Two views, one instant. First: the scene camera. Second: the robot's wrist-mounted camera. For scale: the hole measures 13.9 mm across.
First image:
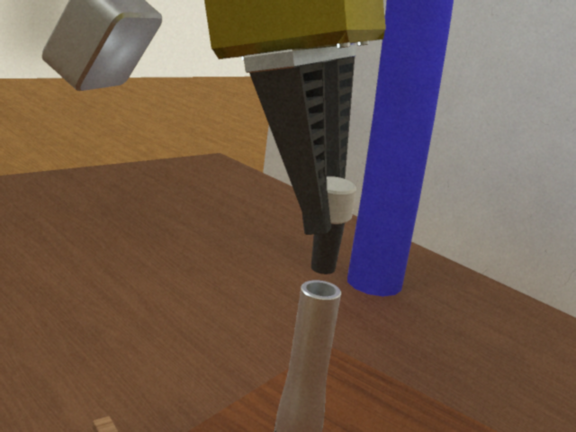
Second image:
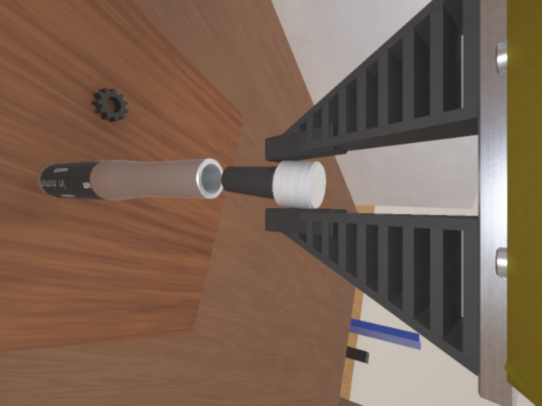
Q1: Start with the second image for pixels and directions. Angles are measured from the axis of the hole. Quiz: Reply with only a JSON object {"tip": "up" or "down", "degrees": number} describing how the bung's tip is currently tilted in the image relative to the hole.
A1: {"tip": "up", "degrees": 4}

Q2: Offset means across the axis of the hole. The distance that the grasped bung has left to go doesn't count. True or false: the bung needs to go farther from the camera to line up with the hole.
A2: True

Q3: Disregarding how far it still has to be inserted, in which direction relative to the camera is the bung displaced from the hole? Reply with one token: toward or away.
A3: toward

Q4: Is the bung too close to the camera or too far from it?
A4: Too close
